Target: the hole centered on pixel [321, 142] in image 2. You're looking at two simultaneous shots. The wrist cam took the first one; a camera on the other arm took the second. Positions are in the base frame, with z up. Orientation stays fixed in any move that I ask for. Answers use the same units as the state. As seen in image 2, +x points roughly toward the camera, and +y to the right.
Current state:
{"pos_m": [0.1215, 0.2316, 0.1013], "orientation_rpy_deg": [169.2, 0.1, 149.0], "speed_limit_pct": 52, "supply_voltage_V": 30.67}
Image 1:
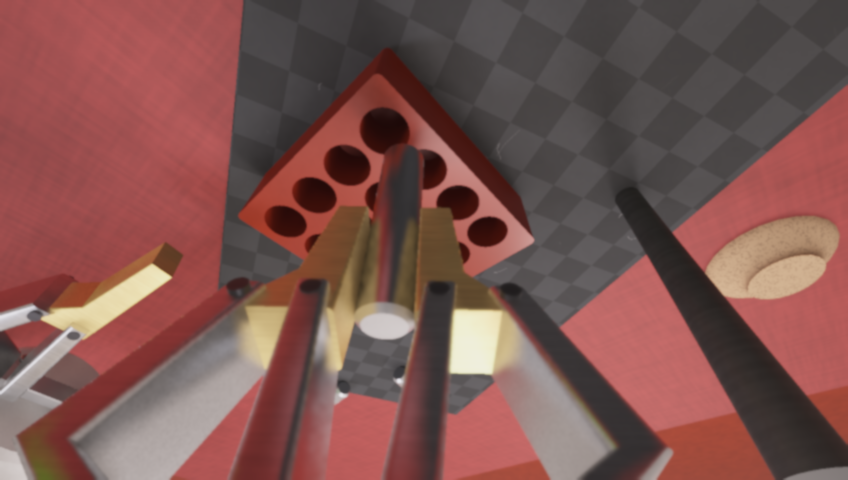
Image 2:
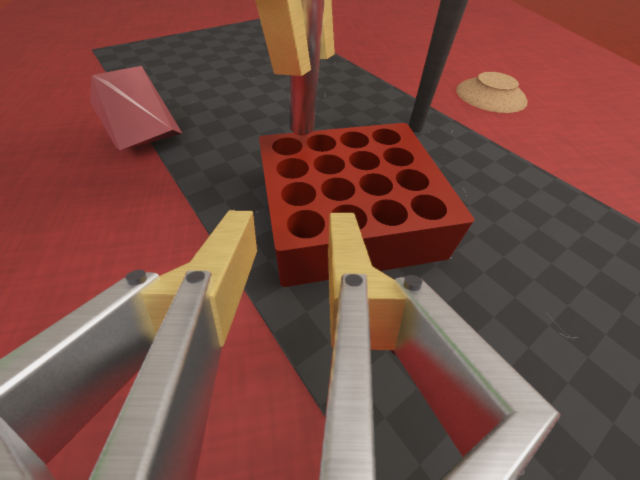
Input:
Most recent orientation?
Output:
[169.2, 0.1, 149.0]
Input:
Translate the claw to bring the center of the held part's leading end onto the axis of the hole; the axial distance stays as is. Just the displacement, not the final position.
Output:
[-0.0011, 0.0141, 0.0000]
